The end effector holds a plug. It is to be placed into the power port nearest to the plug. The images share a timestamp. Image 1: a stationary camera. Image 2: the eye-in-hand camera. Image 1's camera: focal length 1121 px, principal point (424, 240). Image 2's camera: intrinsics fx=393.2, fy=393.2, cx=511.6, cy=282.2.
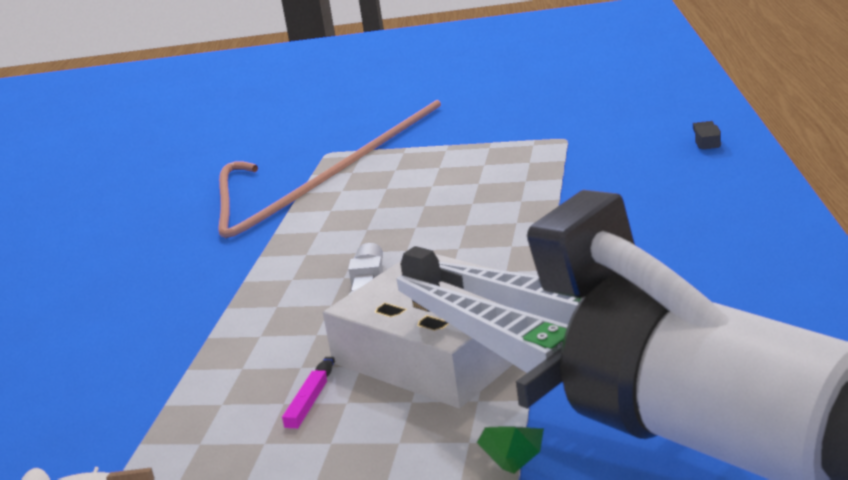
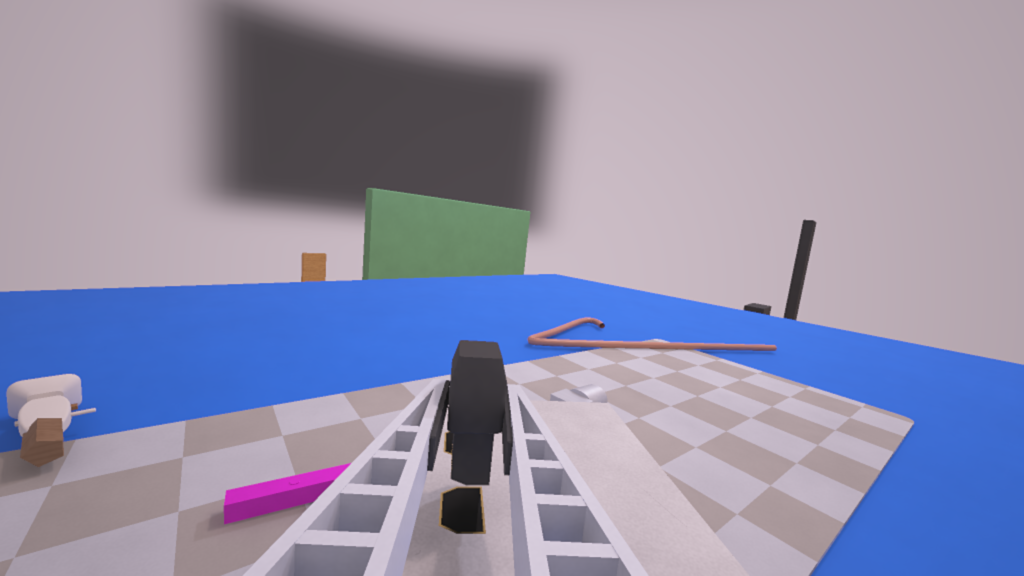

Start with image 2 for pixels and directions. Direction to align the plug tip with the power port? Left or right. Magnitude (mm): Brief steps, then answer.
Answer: Tip at (469, 467), power port at (461, 508)
Gap along the axis ≈ 9.2 mm
Pushed straight in, it lands at (466, 498)
Its miss has a component of 3.5 px right
Scale that way ≈ 3.77 px/mm
Offset = 3.5 / 3.77 = 0.9 mm
Answer: 0.9 mm left
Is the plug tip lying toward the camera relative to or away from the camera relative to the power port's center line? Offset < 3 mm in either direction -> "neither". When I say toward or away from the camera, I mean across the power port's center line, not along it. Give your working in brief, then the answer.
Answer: Image 2: tip at (469, 467), power port at (461, 508)
Image 1: tip at (426, 306), power port at (432, 323)
Let g be the gap along the axis, d the offset away from image 2's camera, and s the offset to the right in image 2
s ≈ 0.9 mm
In image 2 it looks 9.6 mm out along the axis: 0.78 g + 0.62 d = 9.6
In image 1 it looks -1.9 mm across the axis (right is positive): -0.67 d + 0.74 s = -1.9
Solving: g = 9.3 mm, d = 3.8 mm
Answer: away
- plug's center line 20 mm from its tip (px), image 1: (421, 273)
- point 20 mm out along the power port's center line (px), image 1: (427, 291)
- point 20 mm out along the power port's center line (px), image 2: (468, 437)
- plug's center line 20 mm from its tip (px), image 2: (475, 396)
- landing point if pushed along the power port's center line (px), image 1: (428, 320)
